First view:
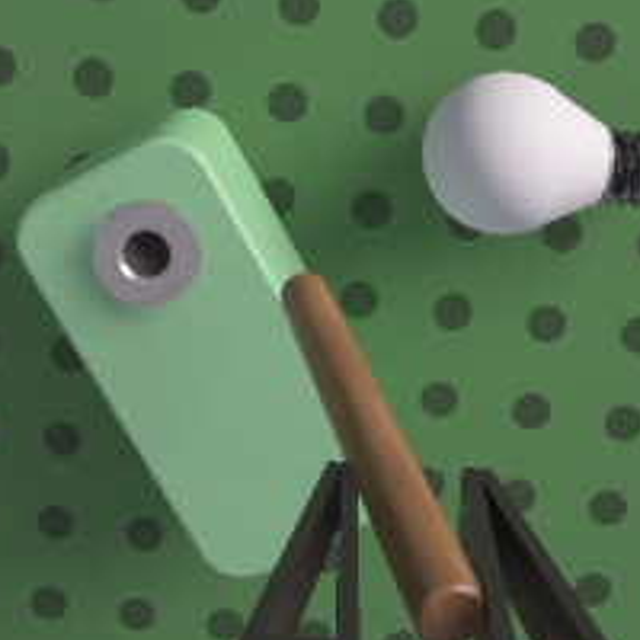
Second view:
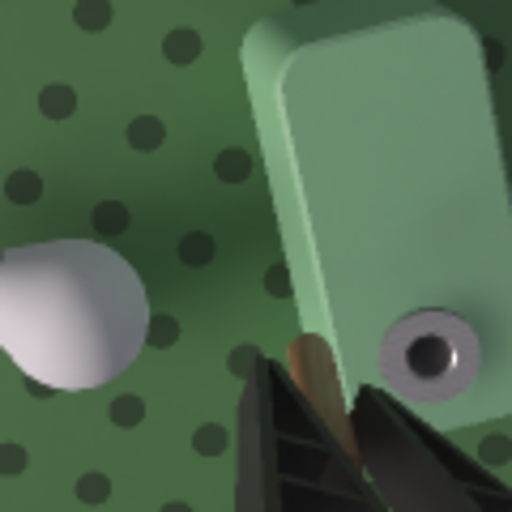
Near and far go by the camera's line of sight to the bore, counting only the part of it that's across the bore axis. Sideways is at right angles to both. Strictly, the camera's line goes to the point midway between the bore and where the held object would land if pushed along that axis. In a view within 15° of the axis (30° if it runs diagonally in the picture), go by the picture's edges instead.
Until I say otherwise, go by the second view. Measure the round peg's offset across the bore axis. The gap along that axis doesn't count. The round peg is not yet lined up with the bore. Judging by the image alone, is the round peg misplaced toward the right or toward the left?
Toward the left

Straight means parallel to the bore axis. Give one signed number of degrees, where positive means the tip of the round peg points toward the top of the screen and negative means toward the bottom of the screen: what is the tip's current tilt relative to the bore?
-10

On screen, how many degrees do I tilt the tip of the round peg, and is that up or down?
10°, up

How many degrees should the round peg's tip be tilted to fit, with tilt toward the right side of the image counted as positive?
-11°

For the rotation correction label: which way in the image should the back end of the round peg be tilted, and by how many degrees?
Right, 11°

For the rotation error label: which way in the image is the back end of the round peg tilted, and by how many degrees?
Left, 11°

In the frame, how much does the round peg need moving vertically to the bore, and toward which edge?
6 mm, toward the bottom edge

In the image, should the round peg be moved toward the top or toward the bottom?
Bottom

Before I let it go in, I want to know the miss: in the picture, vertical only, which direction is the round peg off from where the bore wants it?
Up
